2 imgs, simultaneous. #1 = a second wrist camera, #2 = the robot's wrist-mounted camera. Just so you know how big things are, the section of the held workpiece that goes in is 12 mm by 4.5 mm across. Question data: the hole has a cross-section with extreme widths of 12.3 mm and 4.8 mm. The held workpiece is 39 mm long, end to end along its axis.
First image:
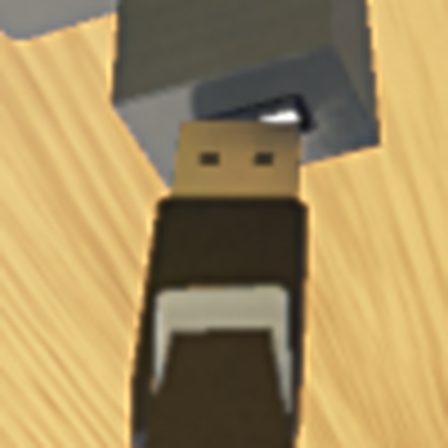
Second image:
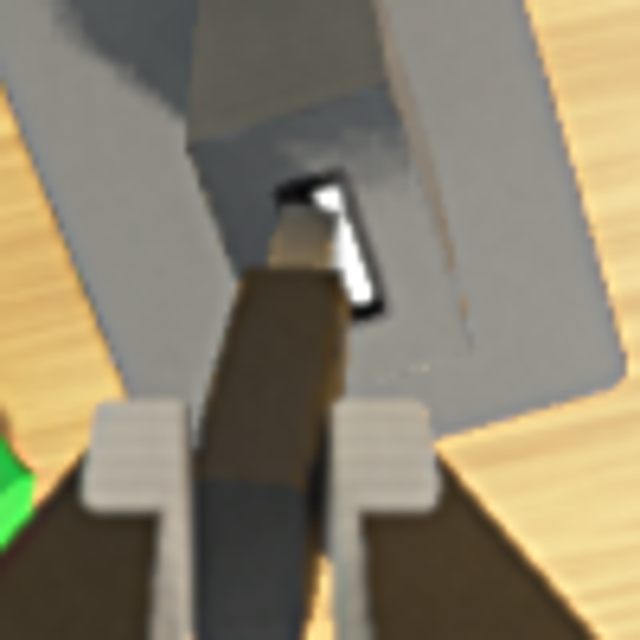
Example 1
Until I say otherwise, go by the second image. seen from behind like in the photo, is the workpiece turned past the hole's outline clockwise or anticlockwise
clockwise
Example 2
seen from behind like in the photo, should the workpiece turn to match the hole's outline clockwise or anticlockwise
anticlockwise
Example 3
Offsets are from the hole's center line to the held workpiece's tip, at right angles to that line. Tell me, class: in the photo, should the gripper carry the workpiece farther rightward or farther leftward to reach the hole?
It should carry it farther rightward.
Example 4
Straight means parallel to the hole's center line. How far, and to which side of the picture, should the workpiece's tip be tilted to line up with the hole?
7° to the left
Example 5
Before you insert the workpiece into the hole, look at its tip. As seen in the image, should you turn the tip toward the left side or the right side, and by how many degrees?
The left side, 7 degrees
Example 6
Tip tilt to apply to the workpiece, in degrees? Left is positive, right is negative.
+7°
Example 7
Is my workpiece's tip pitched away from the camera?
No.
